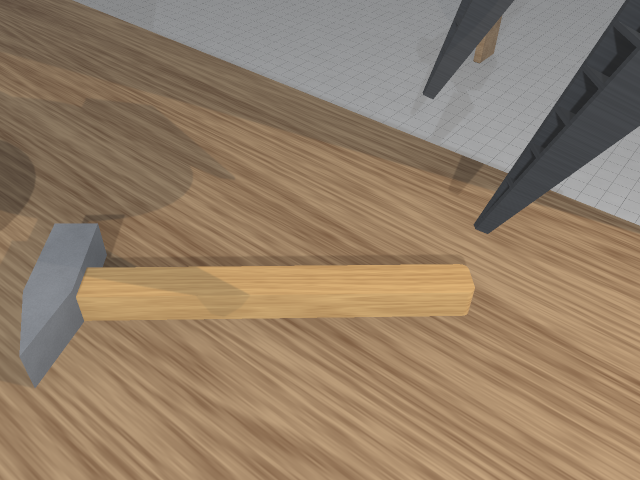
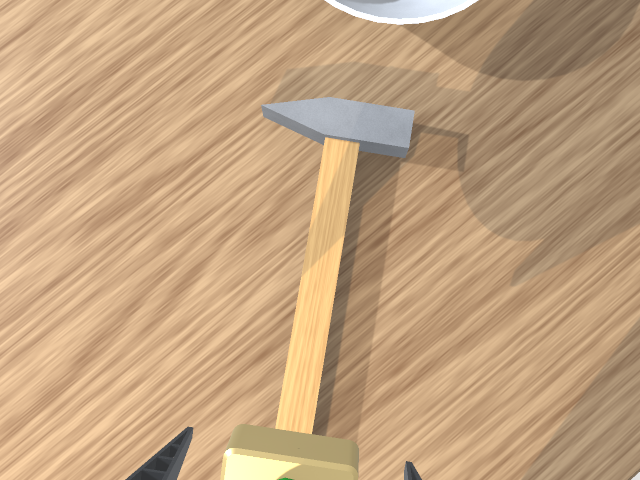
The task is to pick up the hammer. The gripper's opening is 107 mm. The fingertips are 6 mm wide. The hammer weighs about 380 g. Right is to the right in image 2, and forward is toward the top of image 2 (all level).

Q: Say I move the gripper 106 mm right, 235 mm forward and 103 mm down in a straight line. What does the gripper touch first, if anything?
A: The hammer
